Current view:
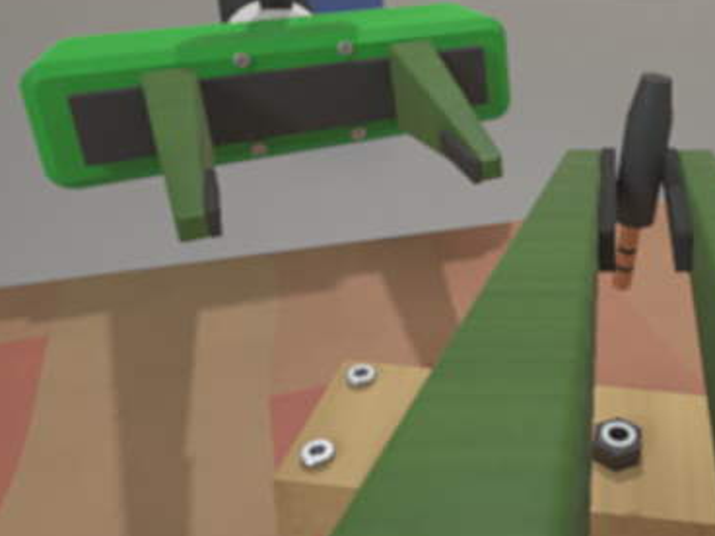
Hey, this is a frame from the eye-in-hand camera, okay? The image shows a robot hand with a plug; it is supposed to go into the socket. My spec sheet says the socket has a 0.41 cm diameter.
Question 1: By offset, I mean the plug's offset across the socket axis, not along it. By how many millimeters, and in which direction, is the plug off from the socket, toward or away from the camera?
5.5 mm away from the camera
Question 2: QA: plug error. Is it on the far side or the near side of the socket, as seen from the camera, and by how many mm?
Far side, 5.5 mm
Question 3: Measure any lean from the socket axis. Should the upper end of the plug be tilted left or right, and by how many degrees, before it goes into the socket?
Left, 3 degrees
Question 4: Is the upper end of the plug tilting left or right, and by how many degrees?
Right, 3 degrees
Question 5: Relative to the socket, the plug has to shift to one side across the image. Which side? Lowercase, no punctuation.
right
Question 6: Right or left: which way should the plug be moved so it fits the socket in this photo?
right
